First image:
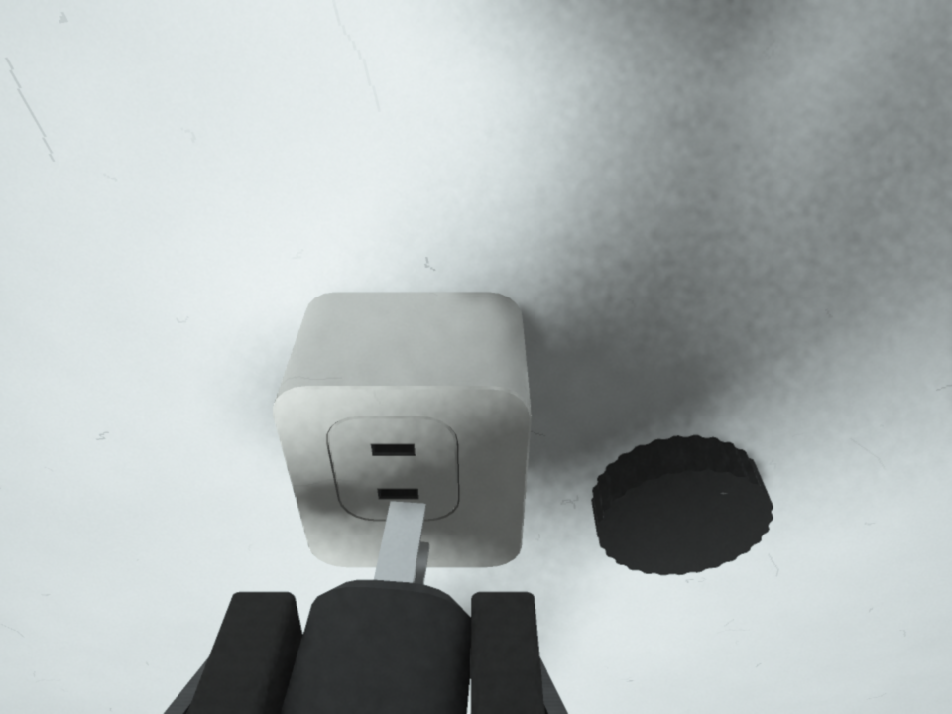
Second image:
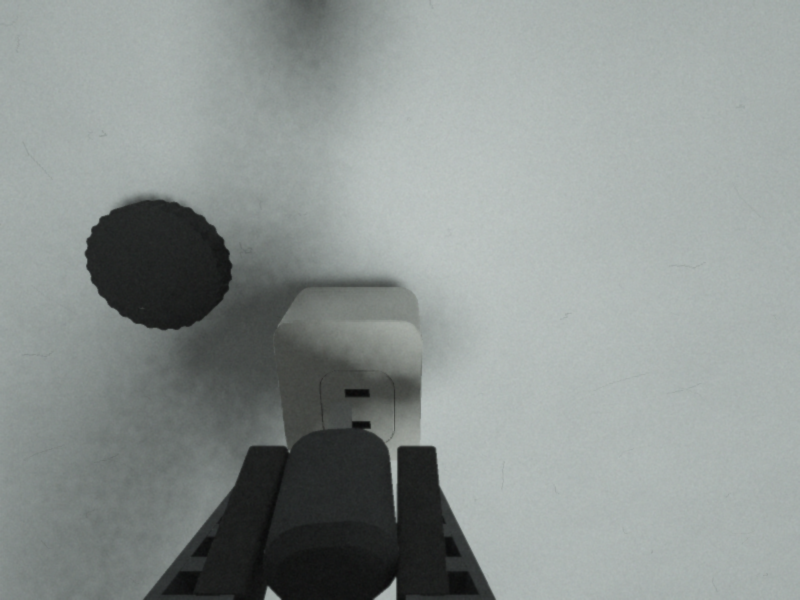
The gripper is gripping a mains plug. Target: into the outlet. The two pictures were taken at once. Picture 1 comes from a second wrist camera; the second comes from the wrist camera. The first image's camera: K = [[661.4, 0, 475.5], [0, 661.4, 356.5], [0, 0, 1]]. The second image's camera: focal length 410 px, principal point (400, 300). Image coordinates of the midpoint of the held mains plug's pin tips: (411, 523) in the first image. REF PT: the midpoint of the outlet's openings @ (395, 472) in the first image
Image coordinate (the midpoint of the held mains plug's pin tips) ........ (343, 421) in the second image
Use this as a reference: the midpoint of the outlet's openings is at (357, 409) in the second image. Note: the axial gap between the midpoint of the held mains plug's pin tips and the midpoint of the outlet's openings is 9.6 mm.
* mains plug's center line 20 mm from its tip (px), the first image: (391, 629)
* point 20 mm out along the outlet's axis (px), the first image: (384, 563)
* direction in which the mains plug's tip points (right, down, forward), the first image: [0.09, -0.67, 0.73]
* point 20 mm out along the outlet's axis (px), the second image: (351, 453)
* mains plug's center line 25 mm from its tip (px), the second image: (338, 481)
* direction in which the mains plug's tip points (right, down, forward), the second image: [-0.09, -0.33, 0.94]
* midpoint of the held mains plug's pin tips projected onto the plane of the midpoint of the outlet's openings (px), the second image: (346, 402)
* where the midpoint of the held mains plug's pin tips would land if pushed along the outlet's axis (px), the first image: (414, 482)
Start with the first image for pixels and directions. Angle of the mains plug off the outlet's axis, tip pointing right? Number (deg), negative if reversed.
4
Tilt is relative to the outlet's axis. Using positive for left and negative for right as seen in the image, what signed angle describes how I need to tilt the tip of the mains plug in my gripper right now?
4°
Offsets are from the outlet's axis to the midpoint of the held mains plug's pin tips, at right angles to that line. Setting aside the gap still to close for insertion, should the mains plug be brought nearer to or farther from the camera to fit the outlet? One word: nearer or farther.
nearer
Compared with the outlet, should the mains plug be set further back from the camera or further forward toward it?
Further forward
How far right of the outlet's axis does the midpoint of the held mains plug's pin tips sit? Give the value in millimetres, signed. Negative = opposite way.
3.9
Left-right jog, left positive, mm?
3.9 mm
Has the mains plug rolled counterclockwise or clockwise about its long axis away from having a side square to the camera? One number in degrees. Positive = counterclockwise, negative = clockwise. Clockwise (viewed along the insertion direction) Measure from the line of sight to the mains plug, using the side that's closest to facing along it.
10
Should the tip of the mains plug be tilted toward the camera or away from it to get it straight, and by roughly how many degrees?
Away from the camera, 4°
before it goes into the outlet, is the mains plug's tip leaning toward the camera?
yes
